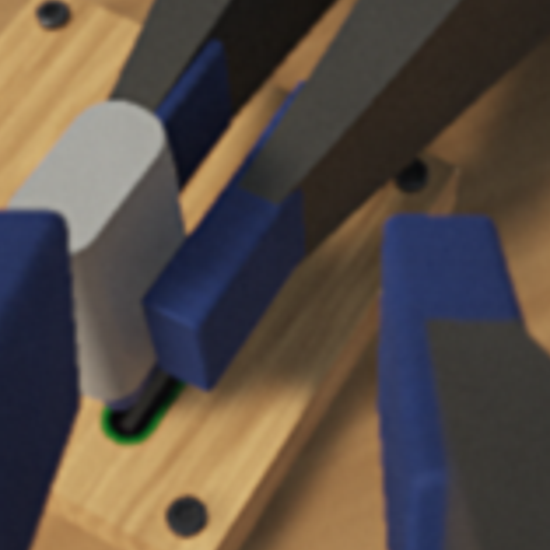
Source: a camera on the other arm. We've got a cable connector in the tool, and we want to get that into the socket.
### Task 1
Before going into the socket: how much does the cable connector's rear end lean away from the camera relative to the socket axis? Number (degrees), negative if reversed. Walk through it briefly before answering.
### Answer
If it were straight, the cable connector would be seen about 29° from end-on
It's seen about 29° from end-on
Its rear end leans 29 - 29 = 0°
Final answer: 0
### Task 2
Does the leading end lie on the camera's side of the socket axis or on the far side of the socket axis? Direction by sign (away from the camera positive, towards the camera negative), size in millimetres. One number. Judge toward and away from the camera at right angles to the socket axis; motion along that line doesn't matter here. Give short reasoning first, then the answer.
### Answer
Leading end at x=141, y=362, socket at x=150, y=389
Gap along the axis ≈ 7.9 mm
Pushed straight in, it lands at x=149, y=388
Its miss has a component of 0.6 px away from the camera
Scale that way ≈ 6.28 px/mm
Offset = 0.6 / 6.28 = 0.1 mm
Final answer: +0.1
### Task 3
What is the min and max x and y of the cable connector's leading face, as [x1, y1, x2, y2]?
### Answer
[100, 316, 182, 411]
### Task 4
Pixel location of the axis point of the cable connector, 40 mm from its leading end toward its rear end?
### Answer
x=89, y=191
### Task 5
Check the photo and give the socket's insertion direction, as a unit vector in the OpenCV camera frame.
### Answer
[0.01, 0.46, 0.89]
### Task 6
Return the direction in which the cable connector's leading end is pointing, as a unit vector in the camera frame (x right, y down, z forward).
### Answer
[0.02, 0.47, 0.89]
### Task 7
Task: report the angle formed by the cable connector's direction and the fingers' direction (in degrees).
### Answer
90°
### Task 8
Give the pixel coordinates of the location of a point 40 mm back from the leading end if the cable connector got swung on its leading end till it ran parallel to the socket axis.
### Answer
x=91, y=192
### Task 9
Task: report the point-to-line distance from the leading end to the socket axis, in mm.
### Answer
0.1 mm
